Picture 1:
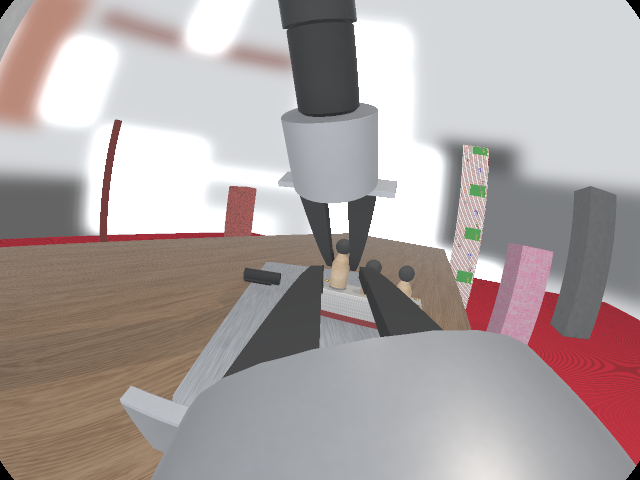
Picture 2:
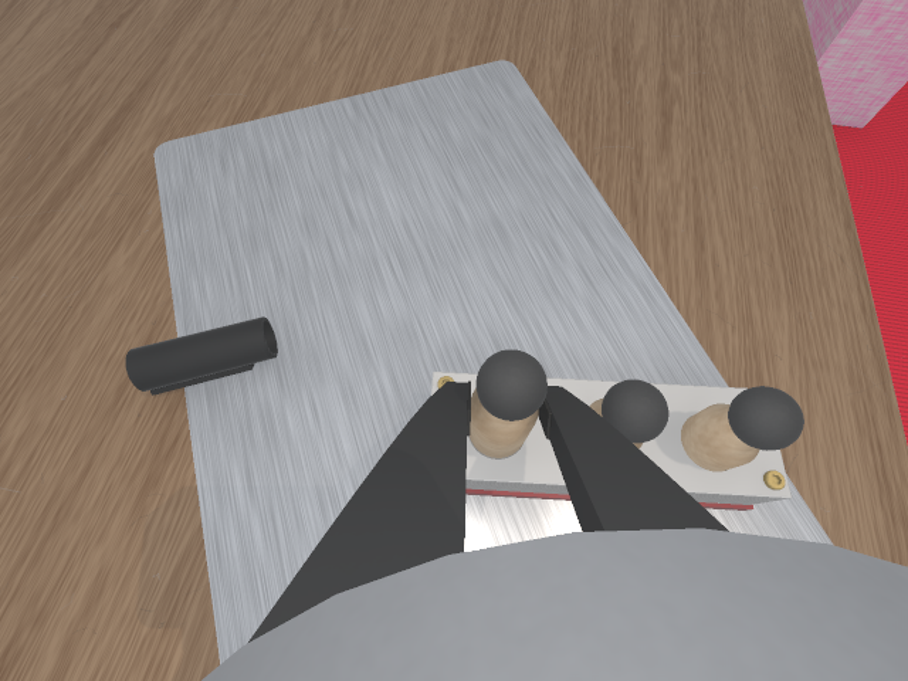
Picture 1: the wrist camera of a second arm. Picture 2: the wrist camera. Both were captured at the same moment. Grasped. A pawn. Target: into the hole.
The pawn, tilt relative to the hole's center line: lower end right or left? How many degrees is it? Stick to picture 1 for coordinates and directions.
0°
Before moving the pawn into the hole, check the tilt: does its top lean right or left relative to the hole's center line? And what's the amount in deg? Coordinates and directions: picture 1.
0°
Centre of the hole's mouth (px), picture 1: (337, 287)
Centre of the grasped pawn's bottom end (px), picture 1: (337, 286)
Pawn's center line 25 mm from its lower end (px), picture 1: (340, 266)
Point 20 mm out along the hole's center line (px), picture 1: (340, 271)
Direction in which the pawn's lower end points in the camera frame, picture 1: [-0.13, 0.98, 0.11]
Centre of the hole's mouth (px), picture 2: (497, 429)
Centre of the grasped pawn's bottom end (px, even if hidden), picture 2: (497, 428)
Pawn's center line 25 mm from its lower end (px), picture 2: (503, 409)
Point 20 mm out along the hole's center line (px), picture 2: (501, 414)
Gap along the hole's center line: 1.7 mm
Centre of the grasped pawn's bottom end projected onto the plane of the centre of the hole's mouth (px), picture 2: (497, 429)
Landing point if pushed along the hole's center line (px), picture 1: (337, 287)
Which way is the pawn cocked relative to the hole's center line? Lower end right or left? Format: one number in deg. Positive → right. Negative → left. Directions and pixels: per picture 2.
0
